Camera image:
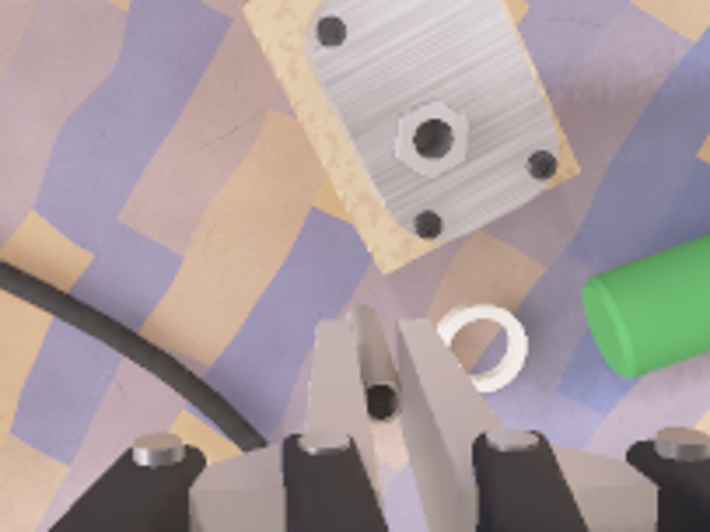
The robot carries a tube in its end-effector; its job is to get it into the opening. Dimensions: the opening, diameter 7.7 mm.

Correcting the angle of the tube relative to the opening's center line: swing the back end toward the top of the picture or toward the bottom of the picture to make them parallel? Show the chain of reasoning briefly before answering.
Tip at [362, 322]
30 mm back along its center line: [372, 368]
If it were straight, that would be at [388, 381]
The difference has a component of 13.0 px toward the top of the picture
At about 6.06 px/mm, that's 13.0 / 6.06 = 2.1 mm
Its back end leans asin(2.1 / 30) = 4° that way, so its tip points toward the bottom of the picture
Final answer: down
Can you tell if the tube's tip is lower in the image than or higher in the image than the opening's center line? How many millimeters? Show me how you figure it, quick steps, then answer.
Tip at [362, 322], opening at [433, 139]
Gap along the axis ≈ 10.8 mm
Pushed straight in, it lands at [354, 305]
Its miss has a component of 165.4 px toward the bottom of the picture
Scale that way ≈ 5.13 px/mm
Offset = 165.4 / 5.13 = 32.2 mm
Final answer: 32.2 mm lower
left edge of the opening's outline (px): [413, 139]
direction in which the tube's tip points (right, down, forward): [0.03, -0.19, 0.98]
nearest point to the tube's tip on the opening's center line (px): [446, 147]
